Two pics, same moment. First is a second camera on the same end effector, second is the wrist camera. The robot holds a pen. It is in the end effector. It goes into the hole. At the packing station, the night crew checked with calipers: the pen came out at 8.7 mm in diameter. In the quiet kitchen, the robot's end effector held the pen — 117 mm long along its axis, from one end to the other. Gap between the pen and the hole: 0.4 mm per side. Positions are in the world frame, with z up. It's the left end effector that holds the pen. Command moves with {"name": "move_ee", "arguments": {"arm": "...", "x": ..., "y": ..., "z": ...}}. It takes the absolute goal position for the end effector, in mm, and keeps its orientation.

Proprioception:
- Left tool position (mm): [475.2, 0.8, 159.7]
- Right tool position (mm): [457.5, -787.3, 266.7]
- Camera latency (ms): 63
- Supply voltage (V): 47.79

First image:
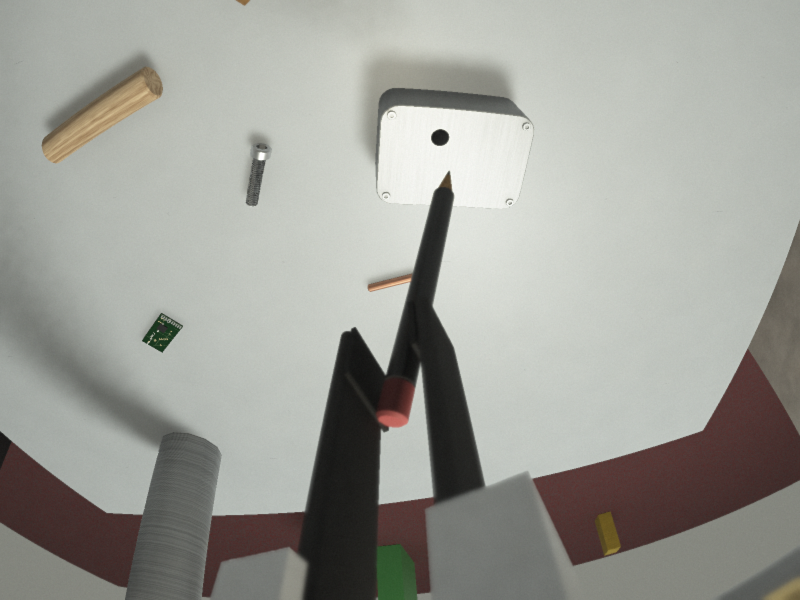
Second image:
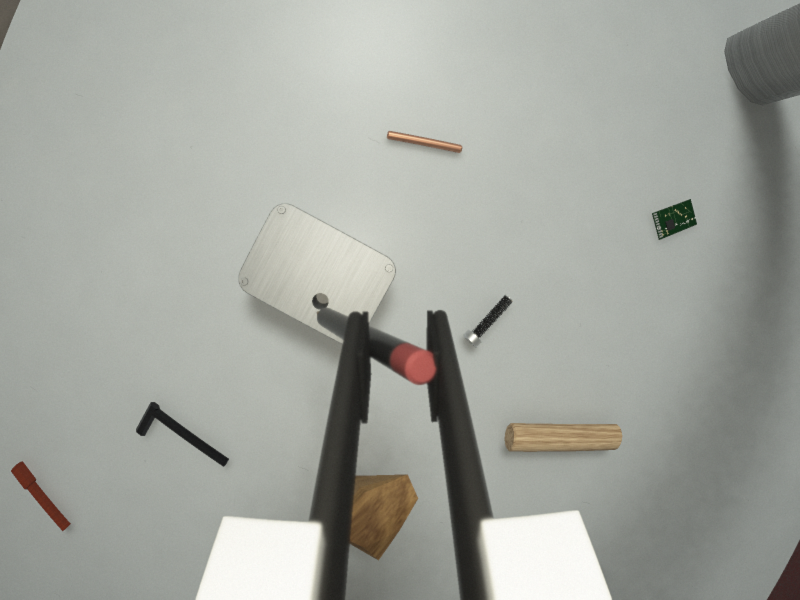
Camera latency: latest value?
63 ms
